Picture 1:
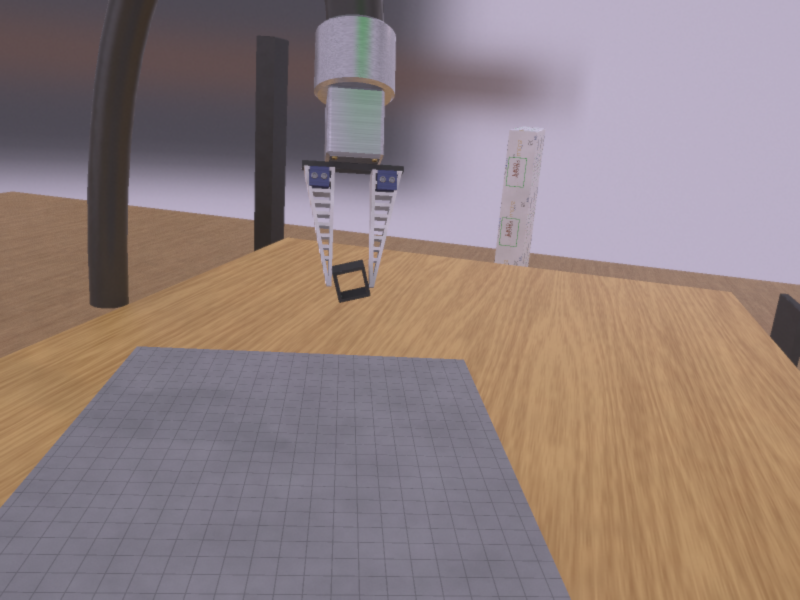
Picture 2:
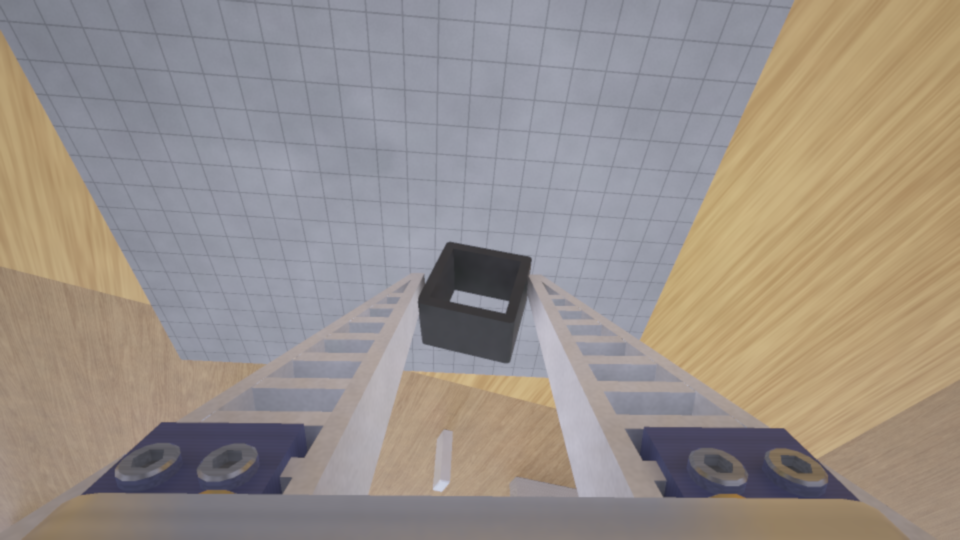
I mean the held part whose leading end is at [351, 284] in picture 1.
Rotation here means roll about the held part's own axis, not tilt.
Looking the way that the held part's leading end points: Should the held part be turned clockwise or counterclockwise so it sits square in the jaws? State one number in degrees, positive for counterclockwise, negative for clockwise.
15
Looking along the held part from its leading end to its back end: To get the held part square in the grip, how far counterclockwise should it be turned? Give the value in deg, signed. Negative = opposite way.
-15
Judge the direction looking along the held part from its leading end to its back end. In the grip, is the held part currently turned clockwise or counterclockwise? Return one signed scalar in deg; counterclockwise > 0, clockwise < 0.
15
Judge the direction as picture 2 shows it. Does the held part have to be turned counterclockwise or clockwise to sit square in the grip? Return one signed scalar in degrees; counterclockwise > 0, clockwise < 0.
15
